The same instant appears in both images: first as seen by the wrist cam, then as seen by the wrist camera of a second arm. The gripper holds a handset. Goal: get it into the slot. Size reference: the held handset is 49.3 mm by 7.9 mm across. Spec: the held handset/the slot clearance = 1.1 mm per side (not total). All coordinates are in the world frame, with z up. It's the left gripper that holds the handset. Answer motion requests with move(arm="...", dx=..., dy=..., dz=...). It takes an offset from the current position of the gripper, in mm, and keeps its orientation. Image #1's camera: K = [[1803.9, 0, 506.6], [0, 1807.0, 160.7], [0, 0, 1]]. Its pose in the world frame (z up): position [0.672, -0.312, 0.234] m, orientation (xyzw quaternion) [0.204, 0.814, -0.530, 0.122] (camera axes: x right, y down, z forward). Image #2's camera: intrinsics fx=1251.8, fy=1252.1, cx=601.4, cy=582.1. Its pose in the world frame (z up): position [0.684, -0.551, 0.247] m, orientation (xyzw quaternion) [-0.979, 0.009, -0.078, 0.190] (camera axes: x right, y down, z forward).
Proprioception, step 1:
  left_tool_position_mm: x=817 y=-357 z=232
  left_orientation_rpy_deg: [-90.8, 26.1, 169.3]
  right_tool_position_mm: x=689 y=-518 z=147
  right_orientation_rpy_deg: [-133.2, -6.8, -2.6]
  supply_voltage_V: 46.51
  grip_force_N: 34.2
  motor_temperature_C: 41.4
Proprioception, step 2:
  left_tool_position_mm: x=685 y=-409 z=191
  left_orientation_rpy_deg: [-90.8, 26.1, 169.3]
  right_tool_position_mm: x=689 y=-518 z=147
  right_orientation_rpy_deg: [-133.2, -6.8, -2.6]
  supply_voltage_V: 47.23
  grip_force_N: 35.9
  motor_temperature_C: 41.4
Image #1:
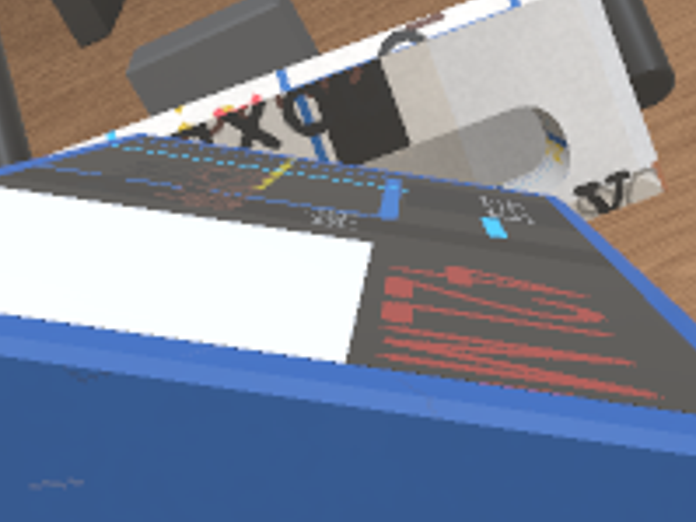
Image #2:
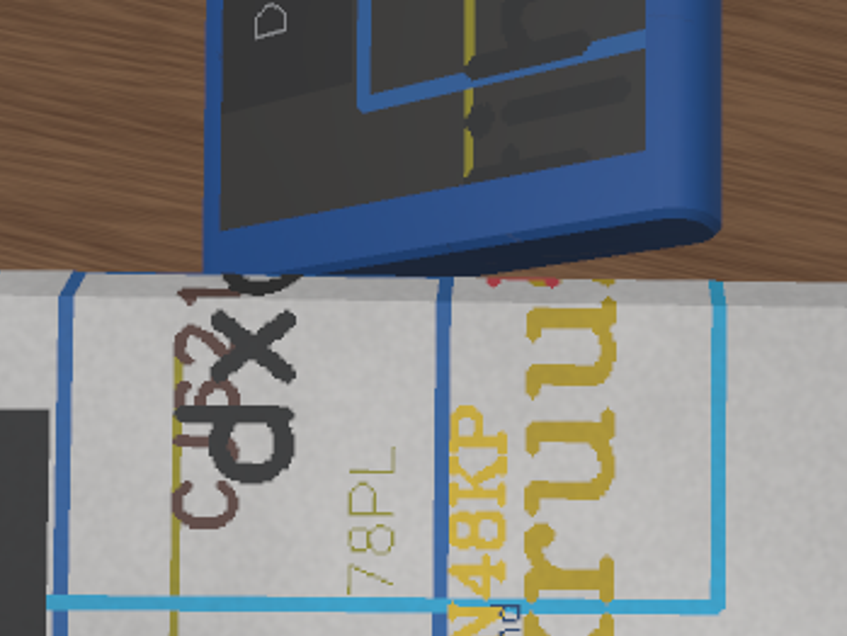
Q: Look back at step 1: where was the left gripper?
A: x=817 y=-357 z=232
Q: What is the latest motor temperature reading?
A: 41.4 C
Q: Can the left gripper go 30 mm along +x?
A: move(arm="left", dx=30, dy=0, dz=0)
